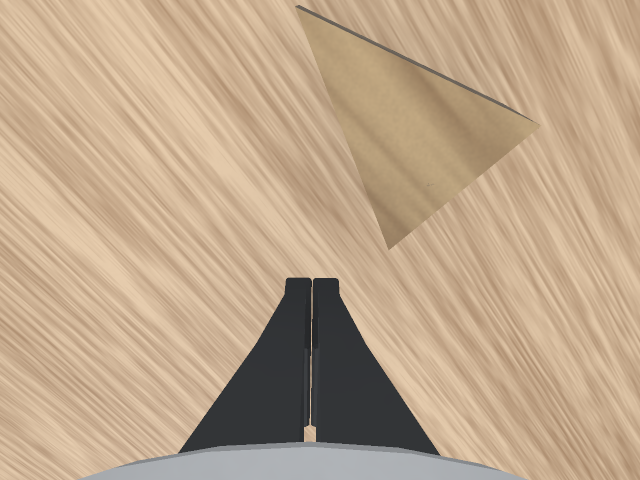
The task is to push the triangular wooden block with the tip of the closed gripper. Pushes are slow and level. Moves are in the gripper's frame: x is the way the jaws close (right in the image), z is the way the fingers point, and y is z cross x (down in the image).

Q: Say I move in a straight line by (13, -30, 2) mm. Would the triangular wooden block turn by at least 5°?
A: Yes

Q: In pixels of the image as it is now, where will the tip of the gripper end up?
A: (382, 178)

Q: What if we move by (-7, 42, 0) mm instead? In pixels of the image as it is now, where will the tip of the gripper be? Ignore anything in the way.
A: (282, 450)

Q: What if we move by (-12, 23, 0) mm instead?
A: (260, 394)
